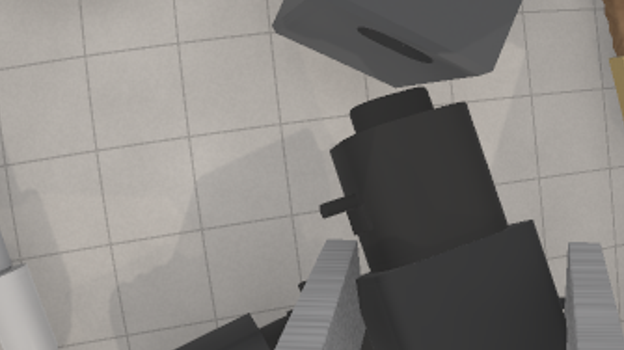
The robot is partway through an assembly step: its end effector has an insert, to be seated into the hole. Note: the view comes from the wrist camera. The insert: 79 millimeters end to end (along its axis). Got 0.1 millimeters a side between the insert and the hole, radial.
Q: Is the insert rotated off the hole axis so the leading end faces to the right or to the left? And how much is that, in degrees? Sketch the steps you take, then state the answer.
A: Leading end at (387, 98)
30 mm back along its center line: (438, 248)
If it were straight, that would be at (326, 245)
The difference has a component of 104.7 px to the right
At about 5.3 px/mm, that's 104.7 / 5.3 = 19.8 mm
Its tail end leans asin(19.8 / 30) = 41° that way, so its leading end points to the left
Answer: 41 degrees left
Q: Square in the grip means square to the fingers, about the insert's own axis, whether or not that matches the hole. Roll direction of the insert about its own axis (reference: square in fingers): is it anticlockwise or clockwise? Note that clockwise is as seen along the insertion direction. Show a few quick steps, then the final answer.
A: Across its leading end, its midline runs from (351, 109) to (422, 88)
Square in the fingers, that would run from (350, 112) to (424, 85)
So it's rolled about 27° clockwise
Answer: Clockwise
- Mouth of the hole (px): (395, 45)
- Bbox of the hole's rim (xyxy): [356, 27, 433, 63]
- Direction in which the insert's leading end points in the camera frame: [-0.32, -0.95, -0.05]
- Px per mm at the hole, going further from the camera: 1.1
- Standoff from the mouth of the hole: 10.0 mm
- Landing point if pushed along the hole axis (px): (407, 51)
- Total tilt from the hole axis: 41 degrees
